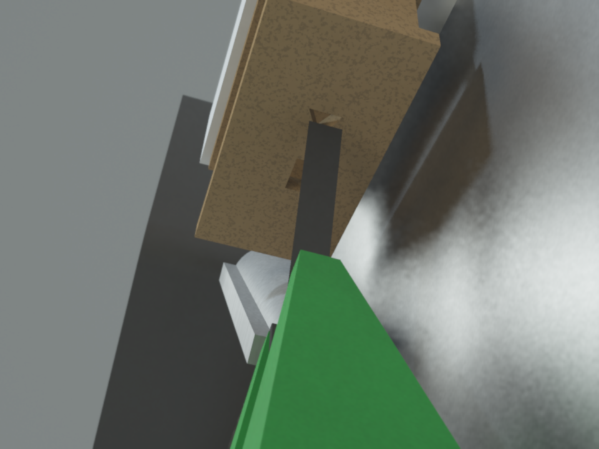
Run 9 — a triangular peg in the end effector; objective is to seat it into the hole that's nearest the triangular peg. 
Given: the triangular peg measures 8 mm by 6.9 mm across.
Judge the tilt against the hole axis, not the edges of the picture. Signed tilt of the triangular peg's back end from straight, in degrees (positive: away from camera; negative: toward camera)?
+15°

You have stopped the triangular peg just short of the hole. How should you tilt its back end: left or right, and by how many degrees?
Right, 4°

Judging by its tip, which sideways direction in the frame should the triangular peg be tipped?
Left
